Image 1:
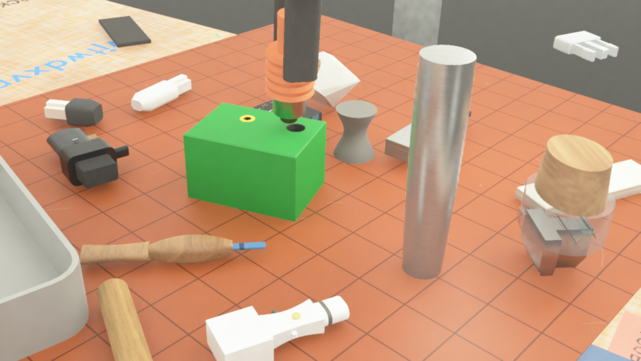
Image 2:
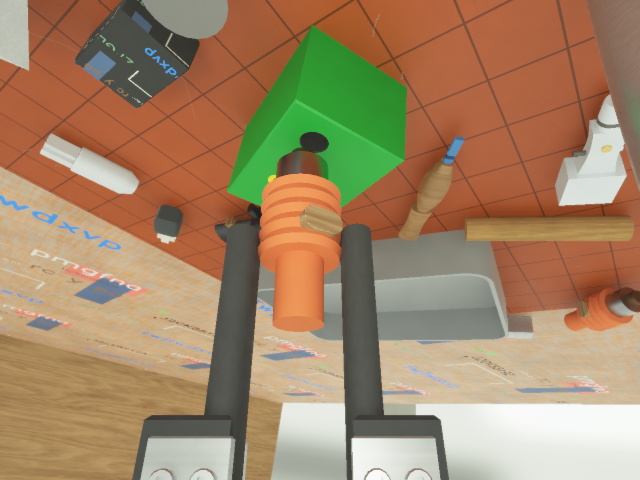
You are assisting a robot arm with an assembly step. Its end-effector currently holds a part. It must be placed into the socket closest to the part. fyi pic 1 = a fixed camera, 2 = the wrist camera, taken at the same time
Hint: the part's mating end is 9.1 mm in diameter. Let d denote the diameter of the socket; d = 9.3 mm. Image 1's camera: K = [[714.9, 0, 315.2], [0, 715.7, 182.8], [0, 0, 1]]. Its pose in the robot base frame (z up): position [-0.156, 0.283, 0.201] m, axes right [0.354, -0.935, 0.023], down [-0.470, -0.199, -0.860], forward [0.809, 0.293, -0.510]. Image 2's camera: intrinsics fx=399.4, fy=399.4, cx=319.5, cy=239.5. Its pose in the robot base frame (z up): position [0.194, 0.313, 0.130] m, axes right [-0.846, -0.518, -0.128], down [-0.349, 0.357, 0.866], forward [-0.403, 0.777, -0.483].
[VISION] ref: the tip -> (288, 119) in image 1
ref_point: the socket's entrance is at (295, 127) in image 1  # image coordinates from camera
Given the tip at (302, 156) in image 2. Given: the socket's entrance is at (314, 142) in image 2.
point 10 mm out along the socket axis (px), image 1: (296, 110)
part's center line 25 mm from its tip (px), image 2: (301, 218)
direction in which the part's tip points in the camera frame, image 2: [0.00, -0.87, 0.49]
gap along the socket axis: 4 mm
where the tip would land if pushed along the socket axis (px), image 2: (304, 148)
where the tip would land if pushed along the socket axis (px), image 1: (288, 125)
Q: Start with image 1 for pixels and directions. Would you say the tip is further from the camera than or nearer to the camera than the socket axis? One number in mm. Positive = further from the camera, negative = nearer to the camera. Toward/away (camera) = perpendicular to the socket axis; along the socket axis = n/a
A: 3
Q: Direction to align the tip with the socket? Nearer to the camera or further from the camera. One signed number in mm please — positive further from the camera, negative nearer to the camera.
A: -3
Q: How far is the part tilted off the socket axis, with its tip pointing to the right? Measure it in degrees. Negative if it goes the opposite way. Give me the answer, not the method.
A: -1
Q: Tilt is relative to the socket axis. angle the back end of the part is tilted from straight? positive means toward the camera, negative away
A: +7°
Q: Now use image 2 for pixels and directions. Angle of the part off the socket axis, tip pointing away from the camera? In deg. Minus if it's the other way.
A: 1
